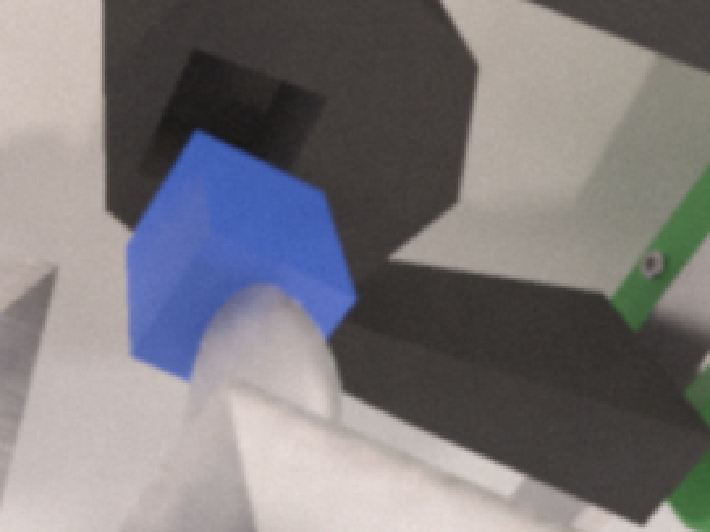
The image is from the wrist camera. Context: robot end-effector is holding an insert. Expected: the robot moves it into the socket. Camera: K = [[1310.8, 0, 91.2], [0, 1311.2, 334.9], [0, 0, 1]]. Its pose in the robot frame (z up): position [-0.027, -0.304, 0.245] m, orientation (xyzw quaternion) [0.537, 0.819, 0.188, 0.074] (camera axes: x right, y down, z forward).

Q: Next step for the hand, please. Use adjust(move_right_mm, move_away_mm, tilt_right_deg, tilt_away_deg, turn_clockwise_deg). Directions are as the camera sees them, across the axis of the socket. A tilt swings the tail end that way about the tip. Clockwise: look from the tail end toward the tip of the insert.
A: adjust(2.5, -3.8, 0, 1, -7)

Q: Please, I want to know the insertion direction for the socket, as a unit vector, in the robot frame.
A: [-0.23, -0.01, -0.97]

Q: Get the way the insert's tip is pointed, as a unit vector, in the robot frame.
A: [-0.20, 0.00, -0.98]

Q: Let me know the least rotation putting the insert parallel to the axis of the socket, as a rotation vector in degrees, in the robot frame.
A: [-1, 1, 0]
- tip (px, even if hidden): x=222, y=216
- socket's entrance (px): x=230, y=136
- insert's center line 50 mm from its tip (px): x=270, y=501
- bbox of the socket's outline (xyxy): [135, 47, 328, 218]
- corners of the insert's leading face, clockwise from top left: x=197, y=131, x=316, y=190, x=245, y=294, x=130, y=241
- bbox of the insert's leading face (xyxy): [130, 131, 316, 294]
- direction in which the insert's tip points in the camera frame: [0.00, -0.55, 0.83]
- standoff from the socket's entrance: 12 mm
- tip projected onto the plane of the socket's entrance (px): x=214, y=167
